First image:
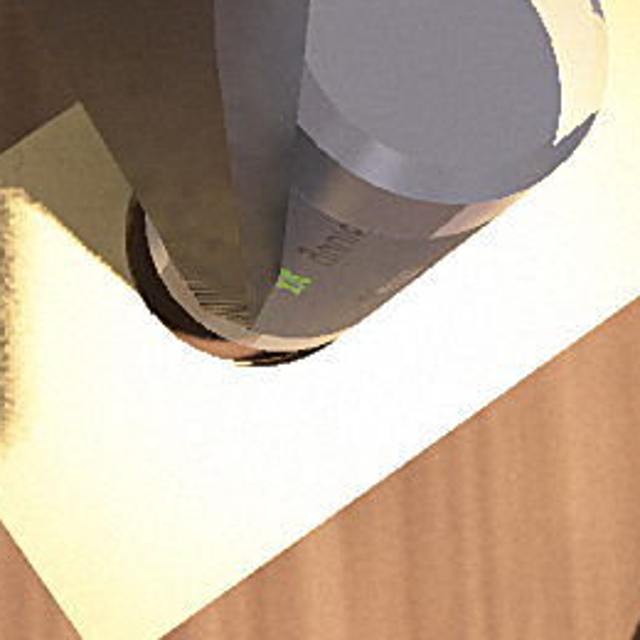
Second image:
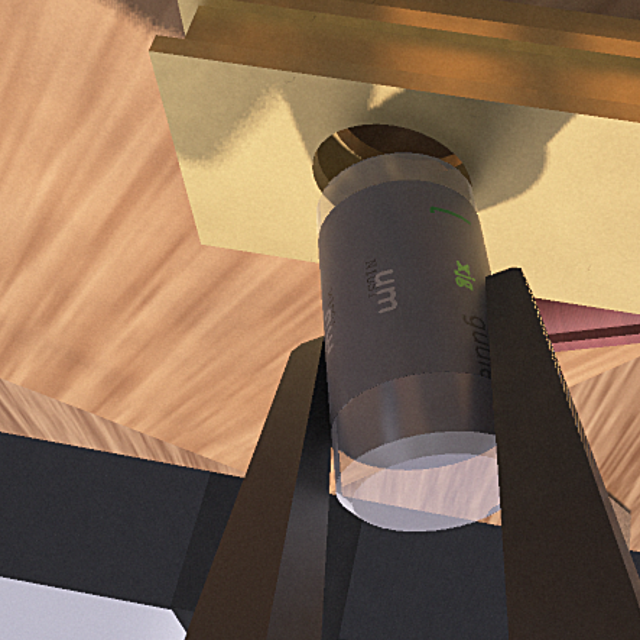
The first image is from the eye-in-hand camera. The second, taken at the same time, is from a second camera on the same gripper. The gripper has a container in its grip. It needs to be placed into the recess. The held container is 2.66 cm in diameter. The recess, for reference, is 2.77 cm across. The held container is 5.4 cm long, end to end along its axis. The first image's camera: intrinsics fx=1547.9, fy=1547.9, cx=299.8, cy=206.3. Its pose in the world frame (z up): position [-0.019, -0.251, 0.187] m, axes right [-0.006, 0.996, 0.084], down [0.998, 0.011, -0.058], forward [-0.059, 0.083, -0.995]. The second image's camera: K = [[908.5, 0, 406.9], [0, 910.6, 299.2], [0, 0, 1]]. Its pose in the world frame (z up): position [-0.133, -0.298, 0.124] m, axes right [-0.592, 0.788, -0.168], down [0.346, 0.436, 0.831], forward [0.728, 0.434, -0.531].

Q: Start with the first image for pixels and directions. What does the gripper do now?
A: Tilt the container's tail end 10° to the left and 14° toward the bottom of the picture, pivoting on its leading end. Move the container 1 mm to the left and 1 mm toward the bottom of the picture. Then slide it straight in.
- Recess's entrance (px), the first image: (257, 236)
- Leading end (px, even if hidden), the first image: (271, 227)
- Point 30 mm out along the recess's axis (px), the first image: (276, 222)
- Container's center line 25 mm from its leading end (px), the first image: (337, 148)
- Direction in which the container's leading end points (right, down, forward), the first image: [-0.25, 0.29, 0.92]
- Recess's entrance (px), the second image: (391, 181)
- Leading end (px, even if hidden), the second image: (394, 203)
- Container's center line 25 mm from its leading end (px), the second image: (411, 322)
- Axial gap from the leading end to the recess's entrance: 4 mm
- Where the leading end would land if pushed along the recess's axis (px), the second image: (399, 183)
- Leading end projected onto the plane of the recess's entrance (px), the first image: (268, 229)
